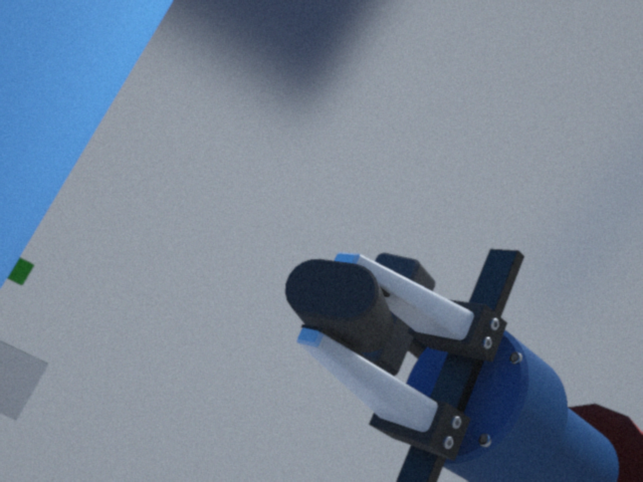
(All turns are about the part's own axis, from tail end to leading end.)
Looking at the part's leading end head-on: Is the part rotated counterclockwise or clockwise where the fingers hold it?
counterclockwise
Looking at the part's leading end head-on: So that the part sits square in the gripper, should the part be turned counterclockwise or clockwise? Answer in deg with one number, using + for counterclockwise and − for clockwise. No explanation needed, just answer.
-12
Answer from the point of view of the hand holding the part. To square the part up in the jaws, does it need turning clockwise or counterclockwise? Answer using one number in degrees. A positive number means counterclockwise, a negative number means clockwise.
12
